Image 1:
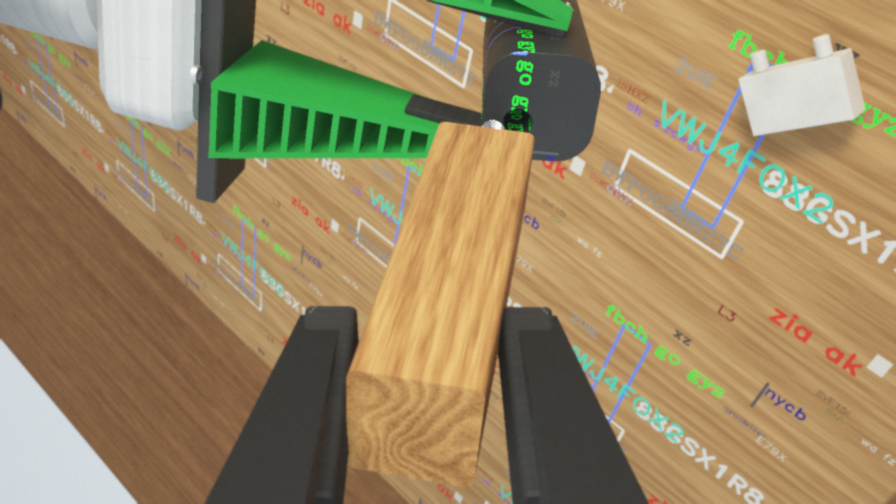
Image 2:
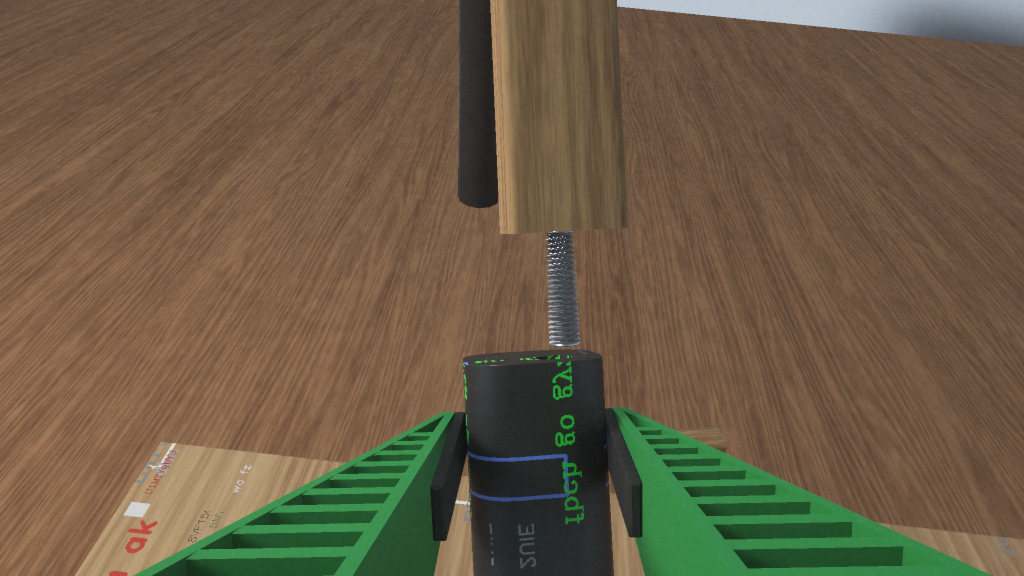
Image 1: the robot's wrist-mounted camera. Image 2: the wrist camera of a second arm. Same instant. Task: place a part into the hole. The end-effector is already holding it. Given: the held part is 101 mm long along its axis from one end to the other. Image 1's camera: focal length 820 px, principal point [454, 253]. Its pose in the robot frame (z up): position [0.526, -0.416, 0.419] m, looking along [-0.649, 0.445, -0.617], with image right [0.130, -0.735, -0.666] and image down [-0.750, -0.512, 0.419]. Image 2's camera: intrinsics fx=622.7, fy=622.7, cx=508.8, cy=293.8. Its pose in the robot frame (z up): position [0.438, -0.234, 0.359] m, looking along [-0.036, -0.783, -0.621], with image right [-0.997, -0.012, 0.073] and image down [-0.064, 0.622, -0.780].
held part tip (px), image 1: [492, 131]
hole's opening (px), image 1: [517, 122]
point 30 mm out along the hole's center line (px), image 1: [521, 183]
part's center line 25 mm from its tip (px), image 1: [480, 178]
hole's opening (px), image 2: [553, 357]
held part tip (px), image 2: [565, 344]
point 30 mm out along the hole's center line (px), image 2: [545, 206]
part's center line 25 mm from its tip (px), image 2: [558, 210]
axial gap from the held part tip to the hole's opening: 2.9 mm
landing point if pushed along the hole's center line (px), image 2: [565, 359]
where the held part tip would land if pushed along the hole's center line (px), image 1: [492, 125]

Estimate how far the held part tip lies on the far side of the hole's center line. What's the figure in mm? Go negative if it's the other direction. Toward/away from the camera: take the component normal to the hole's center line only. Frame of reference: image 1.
0.6

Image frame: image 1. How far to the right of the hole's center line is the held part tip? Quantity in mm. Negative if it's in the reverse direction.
-5.9

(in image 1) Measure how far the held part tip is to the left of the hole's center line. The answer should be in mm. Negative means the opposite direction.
5.9

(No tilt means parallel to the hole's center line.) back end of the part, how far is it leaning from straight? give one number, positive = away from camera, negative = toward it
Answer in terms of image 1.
-2°

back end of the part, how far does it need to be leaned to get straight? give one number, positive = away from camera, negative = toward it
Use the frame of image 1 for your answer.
+2°

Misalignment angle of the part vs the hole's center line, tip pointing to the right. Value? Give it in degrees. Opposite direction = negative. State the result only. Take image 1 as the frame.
6

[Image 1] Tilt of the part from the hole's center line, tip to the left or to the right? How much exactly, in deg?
6° right
